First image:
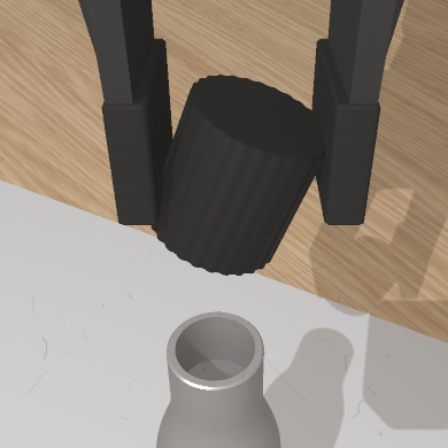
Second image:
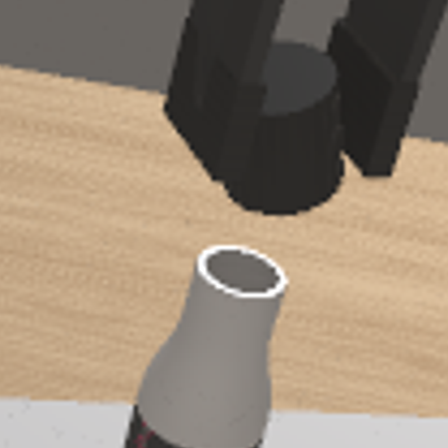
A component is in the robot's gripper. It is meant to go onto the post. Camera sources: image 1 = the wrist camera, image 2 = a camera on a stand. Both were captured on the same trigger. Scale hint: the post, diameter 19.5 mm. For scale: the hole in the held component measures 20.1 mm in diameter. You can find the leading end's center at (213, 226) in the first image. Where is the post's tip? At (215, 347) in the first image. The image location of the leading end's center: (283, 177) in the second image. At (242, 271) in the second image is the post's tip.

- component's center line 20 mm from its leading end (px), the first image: (252, 137)
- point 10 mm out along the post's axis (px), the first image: (214, 311)
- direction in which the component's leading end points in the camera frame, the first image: [-0.34, 0.79, 0.51]
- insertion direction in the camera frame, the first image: [0.00, 0.84, 0.55]
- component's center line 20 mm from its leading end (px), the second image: (276, 96)
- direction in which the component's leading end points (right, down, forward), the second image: [0.11, 0.74, 0.67]
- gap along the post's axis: 26.4 mm
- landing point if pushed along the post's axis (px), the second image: (251, 285)
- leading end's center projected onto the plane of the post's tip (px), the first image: (216, 326)
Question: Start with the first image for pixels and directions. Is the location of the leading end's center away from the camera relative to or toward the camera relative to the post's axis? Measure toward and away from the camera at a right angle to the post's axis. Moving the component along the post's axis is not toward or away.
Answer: away
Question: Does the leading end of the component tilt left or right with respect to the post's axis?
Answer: left
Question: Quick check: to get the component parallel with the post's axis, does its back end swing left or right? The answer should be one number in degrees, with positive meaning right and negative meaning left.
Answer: -20
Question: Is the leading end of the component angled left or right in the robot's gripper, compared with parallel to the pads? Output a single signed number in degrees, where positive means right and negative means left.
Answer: -20
